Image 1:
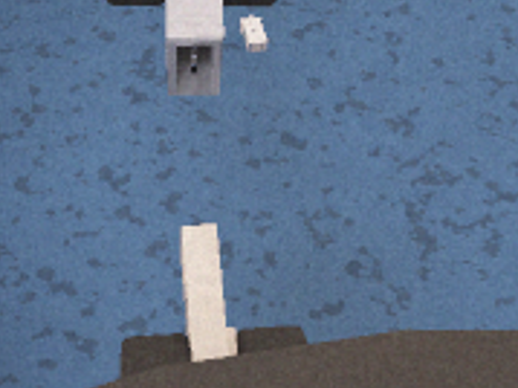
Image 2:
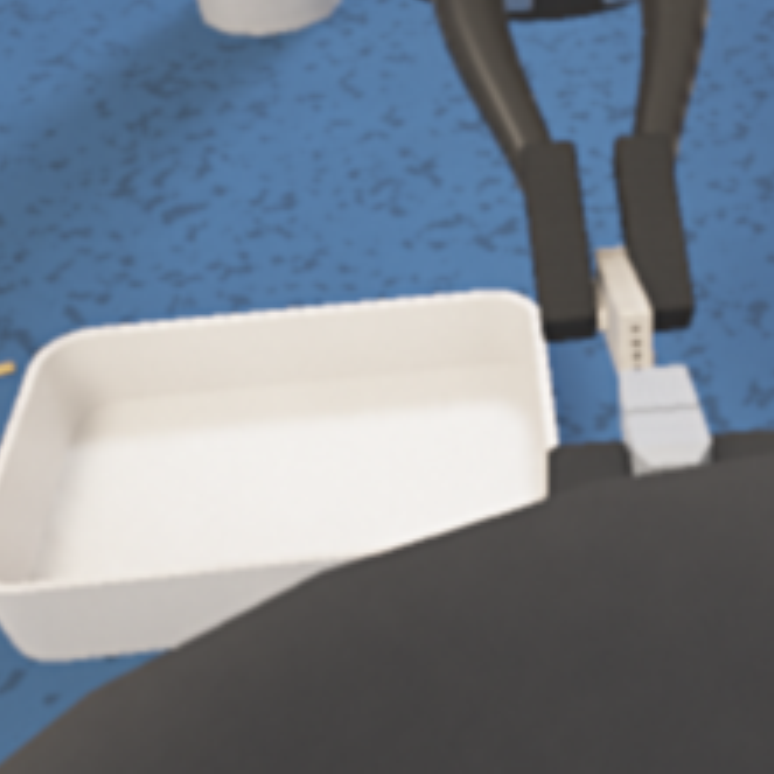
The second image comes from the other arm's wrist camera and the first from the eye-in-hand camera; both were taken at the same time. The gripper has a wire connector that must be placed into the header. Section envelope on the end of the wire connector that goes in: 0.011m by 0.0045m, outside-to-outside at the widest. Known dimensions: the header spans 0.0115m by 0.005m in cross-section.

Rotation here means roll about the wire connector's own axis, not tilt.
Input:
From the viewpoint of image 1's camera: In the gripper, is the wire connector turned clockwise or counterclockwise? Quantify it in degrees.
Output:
0°
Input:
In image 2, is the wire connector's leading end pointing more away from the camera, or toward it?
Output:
Toward
